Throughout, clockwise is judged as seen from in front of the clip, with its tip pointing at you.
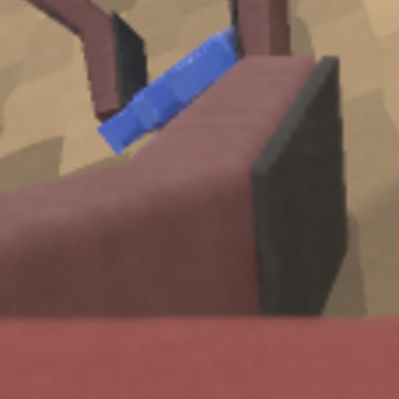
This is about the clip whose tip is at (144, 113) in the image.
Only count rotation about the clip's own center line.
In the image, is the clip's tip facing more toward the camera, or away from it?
Toward
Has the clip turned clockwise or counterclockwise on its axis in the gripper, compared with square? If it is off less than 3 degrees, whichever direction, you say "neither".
Counterclockwise
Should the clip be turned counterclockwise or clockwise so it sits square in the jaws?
Clockwise
